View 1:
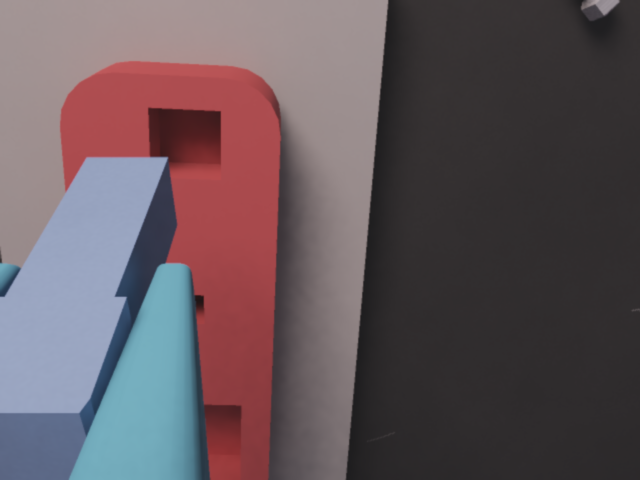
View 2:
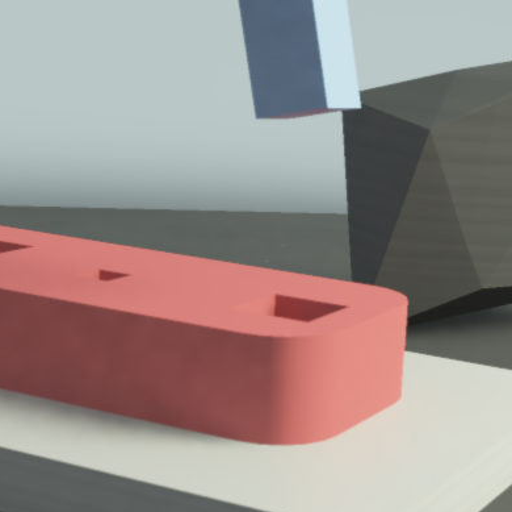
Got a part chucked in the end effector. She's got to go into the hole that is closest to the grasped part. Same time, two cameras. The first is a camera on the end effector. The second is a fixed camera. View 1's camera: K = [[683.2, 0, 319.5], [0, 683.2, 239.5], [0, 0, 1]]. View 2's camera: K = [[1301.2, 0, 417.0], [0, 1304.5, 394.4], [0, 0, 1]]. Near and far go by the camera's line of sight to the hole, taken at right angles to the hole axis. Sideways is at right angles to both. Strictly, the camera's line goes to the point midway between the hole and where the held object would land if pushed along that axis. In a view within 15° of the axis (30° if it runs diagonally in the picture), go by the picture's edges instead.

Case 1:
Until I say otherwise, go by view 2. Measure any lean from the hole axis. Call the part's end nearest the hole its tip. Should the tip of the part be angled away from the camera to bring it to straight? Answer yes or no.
yes
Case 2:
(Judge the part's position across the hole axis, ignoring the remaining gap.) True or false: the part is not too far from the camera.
False
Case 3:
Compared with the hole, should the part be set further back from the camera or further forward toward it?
Further forward
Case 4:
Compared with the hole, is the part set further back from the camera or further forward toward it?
Further back
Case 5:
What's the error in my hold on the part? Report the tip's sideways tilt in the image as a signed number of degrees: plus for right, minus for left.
11°
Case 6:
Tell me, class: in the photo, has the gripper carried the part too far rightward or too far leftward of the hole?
It has carried it too far rightward.
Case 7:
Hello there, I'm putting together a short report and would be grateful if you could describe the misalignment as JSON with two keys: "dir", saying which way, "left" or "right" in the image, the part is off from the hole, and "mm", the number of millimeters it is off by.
{"dir": "right", "mm": 1.8}
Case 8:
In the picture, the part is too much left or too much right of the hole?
Too much right
